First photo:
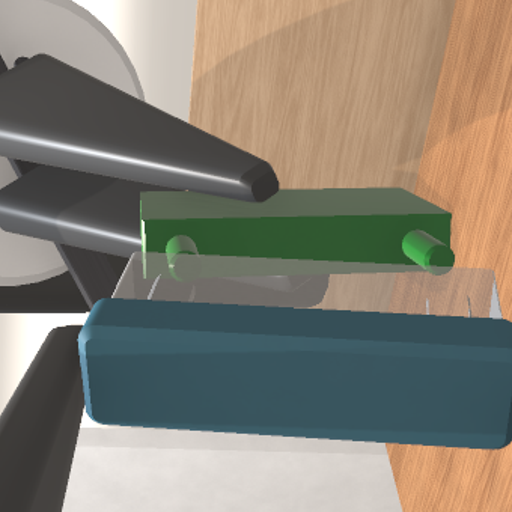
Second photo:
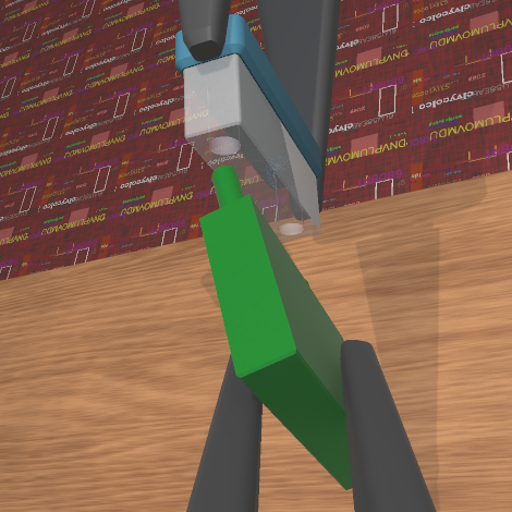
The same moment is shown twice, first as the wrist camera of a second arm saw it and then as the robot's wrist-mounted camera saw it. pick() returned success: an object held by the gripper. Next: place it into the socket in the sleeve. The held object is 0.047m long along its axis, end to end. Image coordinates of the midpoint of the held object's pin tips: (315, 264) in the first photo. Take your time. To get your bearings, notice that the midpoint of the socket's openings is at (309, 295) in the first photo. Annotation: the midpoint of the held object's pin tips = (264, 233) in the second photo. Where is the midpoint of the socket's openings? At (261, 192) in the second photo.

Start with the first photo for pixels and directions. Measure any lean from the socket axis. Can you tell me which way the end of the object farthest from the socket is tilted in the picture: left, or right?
Left
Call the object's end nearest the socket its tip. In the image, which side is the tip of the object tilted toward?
Right
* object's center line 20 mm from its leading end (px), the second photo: (287, 307)
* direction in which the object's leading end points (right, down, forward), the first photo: [0.13, 0.25, -0.96]
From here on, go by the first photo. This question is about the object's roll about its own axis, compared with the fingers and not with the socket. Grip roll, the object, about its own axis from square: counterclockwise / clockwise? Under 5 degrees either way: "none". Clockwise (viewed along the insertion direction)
counterclockwise
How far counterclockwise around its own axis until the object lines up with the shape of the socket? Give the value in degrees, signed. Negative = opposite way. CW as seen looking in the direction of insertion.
0
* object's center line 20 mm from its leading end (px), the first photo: (294, 239)
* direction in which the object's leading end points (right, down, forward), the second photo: [-0.22, -0.76, 0.61]
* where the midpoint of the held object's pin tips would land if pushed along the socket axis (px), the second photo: (261, 192)
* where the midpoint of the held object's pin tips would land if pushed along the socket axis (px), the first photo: (310, 295)
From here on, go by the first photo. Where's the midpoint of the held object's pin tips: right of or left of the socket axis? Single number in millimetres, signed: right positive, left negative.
0
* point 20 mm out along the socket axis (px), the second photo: (266, 280)
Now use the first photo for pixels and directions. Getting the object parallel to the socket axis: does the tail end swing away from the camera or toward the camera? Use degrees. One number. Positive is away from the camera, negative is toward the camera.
-17
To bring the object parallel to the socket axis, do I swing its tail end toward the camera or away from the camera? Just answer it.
toward
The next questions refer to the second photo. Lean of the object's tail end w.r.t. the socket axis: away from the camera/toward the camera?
toward
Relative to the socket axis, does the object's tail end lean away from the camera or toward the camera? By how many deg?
18 degrees toward
